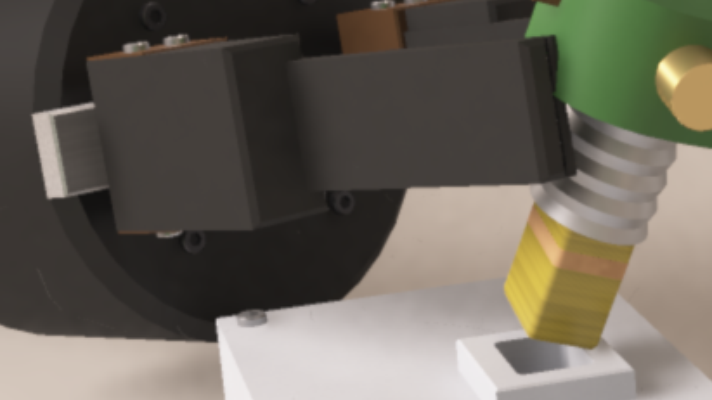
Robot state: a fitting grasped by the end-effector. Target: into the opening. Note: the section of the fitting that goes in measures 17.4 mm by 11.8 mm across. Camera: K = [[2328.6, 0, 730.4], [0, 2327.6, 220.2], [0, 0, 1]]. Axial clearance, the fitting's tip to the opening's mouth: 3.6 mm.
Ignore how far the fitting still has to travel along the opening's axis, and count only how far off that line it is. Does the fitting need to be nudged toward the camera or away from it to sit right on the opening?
Toward it
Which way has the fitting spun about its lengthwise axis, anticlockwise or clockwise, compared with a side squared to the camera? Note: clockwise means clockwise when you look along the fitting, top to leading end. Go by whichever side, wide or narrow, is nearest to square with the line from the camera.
Anticlockwise
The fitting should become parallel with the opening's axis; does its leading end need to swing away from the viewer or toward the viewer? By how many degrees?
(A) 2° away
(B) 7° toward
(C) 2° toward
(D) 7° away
B
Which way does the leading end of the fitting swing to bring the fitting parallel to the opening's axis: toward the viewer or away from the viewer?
Toward
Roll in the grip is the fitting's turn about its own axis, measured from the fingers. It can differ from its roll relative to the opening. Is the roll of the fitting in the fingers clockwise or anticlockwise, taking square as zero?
Clockwise
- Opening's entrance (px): (542, 353)
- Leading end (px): (548, 320)
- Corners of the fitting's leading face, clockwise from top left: (503, 290), (567, 302), (595, 350), (528, 338)
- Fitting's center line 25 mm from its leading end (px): (600, 178)
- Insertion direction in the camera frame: [0.05, 0.96, 0.26]
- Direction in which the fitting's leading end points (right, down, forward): [-0.34, 0.89, 0.31]
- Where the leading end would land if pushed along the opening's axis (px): (550, 341)
